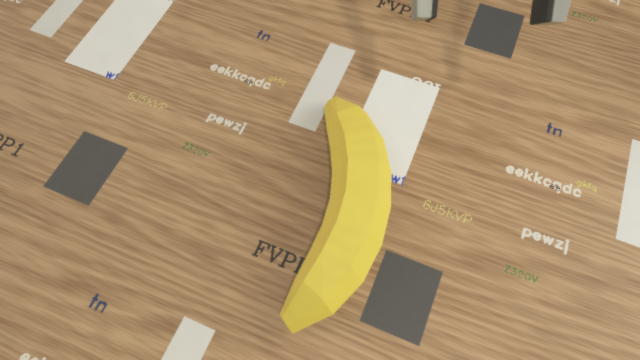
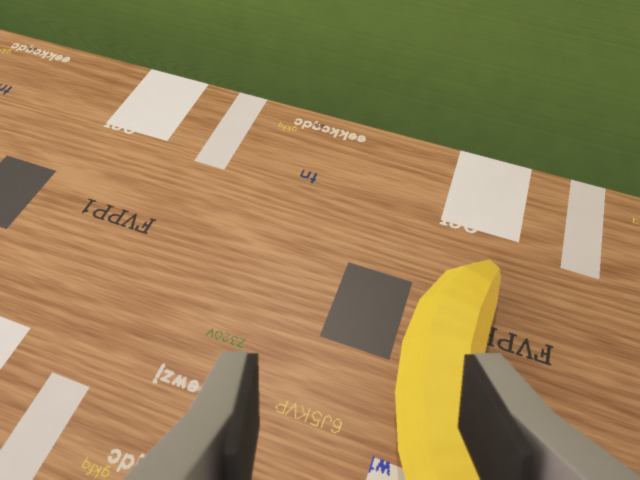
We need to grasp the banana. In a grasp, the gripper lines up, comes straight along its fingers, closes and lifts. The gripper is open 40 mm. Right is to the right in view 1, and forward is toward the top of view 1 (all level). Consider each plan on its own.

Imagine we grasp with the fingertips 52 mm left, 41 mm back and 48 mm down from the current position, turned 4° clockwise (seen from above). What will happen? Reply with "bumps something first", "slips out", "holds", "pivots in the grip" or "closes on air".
closes on air

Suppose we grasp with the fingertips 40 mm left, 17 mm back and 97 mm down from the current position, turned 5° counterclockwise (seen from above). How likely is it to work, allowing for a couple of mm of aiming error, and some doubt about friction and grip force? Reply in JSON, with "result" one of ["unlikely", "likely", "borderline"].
{"result": "borderline"}

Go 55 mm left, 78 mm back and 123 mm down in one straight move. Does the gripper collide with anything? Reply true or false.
true

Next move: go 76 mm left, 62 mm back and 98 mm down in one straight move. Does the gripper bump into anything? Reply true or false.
true
